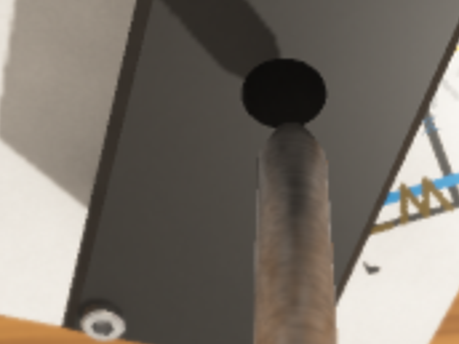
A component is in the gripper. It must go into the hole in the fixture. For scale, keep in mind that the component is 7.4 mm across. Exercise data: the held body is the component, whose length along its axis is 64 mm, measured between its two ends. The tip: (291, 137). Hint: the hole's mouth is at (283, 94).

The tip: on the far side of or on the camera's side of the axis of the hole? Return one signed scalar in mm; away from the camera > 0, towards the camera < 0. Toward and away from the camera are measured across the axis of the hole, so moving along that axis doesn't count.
+1.1
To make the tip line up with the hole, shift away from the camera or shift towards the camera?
towards
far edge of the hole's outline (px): (284, 128)
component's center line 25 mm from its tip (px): (294, 300)
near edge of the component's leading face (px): (291, 122)
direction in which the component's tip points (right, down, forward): [0.00, -0.61, 0.79]
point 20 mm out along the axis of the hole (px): (284, 206)
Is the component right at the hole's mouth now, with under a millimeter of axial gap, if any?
no
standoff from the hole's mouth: 6.9 mm
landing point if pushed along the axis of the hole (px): (290, 102)
